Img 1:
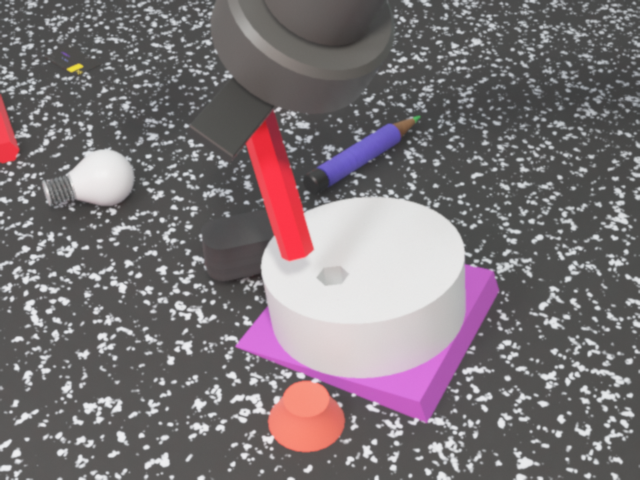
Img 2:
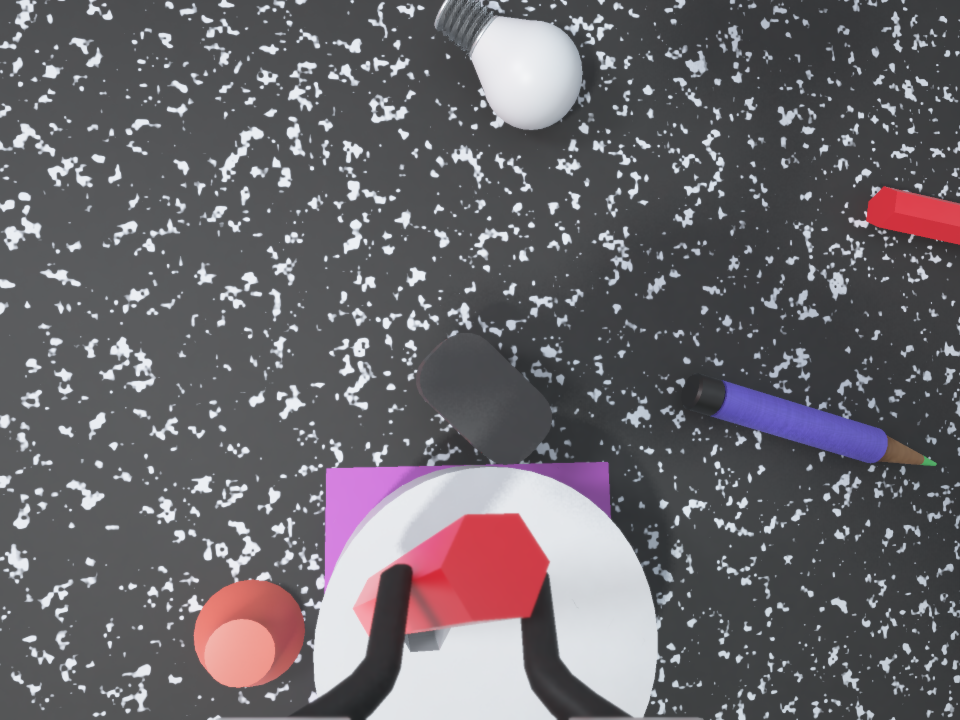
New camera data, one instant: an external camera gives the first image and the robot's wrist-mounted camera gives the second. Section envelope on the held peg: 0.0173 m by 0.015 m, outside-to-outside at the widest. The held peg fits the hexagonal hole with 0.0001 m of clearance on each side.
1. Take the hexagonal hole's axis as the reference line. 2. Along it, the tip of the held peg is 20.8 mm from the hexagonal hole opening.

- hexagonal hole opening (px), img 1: [332, 275]
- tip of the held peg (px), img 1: [298, 254]
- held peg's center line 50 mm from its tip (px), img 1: [270, 161]
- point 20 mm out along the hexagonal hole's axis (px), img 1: [328, 245]
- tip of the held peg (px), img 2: [384, 606]
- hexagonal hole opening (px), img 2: [424, 624]
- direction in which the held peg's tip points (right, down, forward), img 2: [-0.31, 0.40, 0.86]
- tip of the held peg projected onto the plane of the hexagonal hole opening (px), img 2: [383, 590]
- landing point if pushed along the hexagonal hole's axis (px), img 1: [303, 285]
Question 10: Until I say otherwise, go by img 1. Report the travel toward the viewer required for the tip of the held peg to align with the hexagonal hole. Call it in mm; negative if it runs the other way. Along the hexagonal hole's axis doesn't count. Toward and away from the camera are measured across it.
-4.4
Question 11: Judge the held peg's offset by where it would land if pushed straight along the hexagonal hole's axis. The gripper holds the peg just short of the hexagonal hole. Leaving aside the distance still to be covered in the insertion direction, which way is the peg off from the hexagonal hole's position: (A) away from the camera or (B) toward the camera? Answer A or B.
B
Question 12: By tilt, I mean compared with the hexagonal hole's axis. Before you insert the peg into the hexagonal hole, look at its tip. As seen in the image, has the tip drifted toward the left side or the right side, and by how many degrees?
The right side, 7 degrees
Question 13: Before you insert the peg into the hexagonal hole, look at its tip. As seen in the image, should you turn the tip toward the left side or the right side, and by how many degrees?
The left side, 7 degrees
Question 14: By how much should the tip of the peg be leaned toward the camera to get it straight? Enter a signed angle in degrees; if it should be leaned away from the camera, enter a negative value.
-17°
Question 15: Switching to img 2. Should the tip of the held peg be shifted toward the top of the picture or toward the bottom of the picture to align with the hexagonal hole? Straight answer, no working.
down
